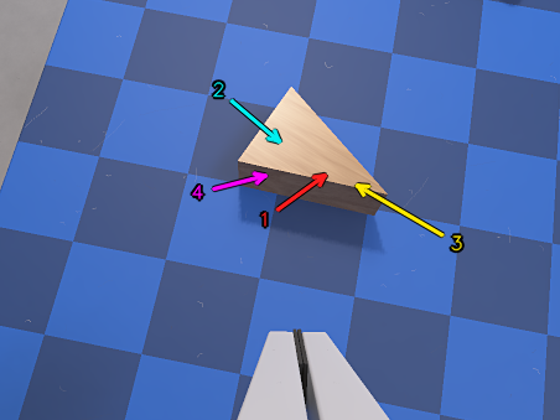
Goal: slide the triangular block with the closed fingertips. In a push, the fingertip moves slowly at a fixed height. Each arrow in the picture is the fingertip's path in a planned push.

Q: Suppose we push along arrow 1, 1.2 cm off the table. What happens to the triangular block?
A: It slides, and turns counterclockwise by about 25° (seen from above).
